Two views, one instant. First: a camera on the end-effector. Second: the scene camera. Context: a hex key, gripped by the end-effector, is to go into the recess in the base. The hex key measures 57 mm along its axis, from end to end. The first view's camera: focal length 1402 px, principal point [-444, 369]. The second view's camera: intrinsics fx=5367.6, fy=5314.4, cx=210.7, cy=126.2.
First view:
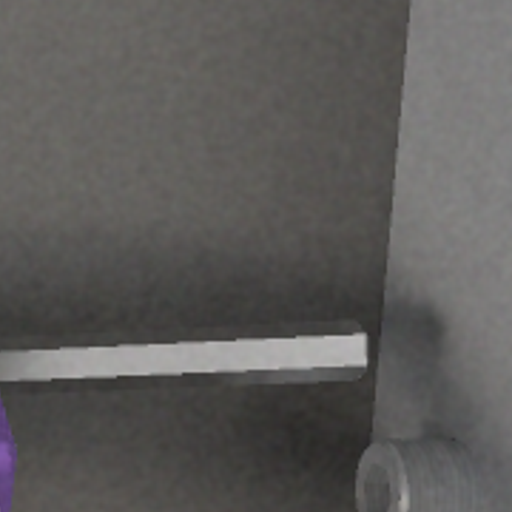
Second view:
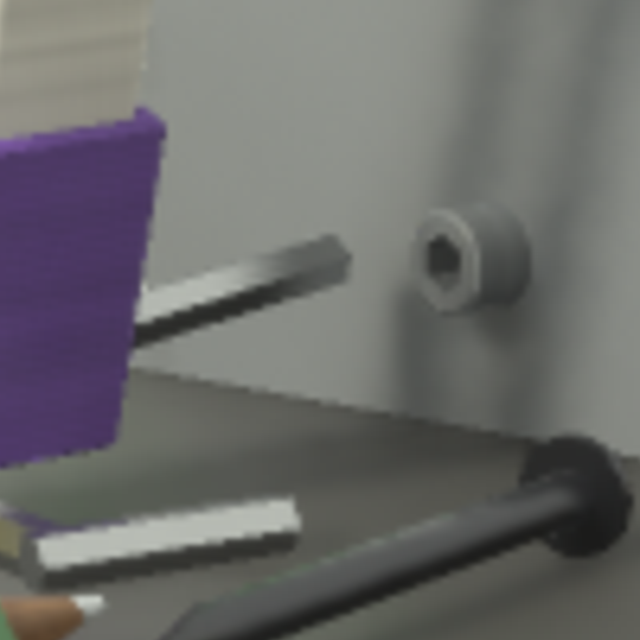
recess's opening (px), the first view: [377, 492]
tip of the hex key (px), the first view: [360, 349]
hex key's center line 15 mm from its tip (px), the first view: [162, 358]
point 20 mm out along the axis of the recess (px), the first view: [122, 489]
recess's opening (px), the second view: [443, 263]
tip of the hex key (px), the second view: [335, 258]
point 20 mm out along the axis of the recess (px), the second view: [252, 298]
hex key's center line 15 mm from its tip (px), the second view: [202, 299]
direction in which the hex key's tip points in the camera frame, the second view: [0.74, -0.22, 0.63]
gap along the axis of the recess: 2 mm
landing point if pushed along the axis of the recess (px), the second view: [354, 254]
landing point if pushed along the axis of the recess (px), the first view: [388, 349]
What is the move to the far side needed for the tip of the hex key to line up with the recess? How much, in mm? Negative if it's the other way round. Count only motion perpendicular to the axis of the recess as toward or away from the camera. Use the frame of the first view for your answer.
2
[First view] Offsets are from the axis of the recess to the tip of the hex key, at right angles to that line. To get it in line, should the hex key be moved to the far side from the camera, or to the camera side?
To the far side from the camera, 2 mm.
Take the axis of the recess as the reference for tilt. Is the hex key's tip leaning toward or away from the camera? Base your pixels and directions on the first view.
It's leaning toward the camera.
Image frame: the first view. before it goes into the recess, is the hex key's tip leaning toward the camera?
yes
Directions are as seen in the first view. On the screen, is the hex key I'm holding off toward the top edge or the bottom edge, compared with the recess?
top
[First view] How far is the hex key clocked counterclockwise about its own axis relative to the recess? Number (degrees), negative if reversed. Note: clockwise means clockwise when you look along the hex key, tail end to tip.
-19
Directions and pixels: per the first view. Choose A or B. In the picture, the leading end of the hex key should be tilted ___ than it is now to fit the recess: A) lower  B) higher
A
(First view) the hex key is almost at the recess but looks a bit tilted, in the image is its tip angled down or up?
its tip is angled up.
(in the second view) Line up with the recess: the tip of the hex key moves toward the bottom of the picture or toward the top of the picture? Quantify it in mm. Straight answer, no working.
2 mm down
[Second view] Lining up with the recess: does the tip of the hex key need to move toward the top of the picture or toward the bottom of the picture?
down
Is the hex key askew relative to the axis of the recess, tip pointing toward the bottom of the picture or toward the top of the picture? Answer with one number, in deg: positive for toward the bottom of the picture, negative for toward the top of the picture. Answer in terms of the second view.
-6
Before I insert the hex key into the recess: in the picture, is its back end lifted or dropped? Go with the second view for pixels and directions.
Dropped
